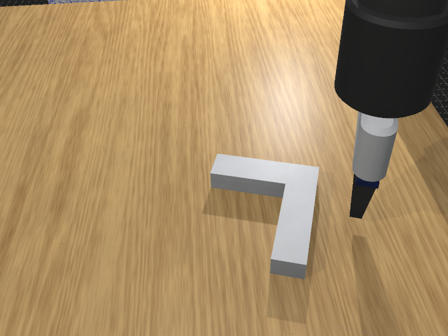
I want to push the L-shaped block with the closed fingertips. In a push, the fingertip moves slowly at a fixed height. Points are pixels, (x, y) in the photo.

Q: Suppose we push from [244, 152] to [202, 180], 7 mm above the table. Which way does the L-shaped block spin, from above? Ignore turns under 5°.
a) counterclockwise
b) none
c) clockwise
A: a
